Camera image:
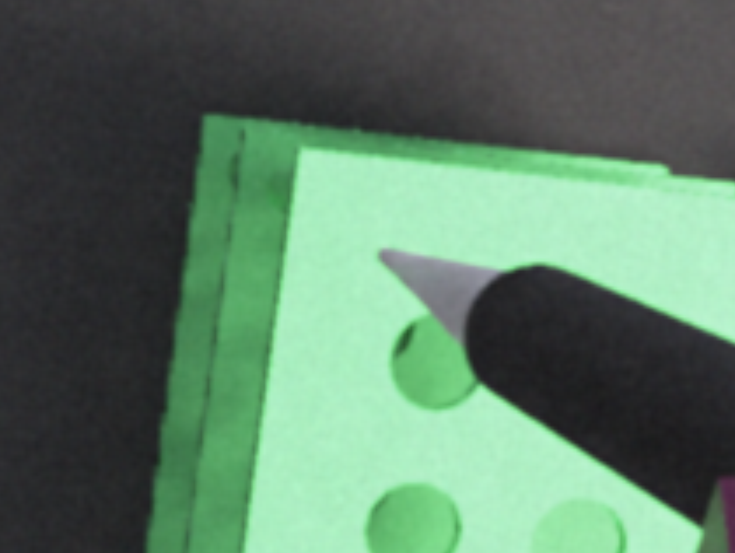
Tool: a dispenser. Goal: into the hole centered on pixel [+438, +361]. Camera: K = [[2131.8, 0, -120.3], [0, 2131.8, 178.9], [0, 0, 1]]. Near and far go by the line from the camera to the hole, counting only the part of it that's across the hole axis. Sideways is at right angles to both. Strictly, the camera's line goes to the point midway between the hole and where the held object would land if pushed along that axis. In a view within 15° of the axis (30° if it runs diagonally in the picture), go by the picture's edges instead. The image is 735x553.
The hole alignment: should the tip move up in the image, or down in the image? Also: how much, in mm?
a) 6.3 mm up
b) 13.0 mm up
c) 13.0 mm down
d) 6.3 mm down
d
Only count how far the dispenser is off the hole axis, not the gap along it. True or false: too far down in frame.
False
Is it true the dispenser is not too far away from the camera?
Yes
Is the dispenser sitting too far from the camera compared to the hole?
No
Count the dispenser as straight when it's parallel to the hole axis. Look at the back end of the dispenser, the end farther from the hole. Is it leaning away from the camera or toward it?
Toward it
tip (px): (384, 254)
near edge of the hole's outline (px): (395, 339)
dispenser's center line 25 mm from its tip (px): (477, 304)
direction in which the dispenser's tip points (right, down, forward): [-0.05, -0.12, 0.99]
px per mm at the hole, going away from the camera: 10.3
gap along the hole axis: 7.6 mm
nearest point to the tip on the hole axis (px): (467, 378)
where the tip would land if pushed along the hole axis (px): (358, 242)
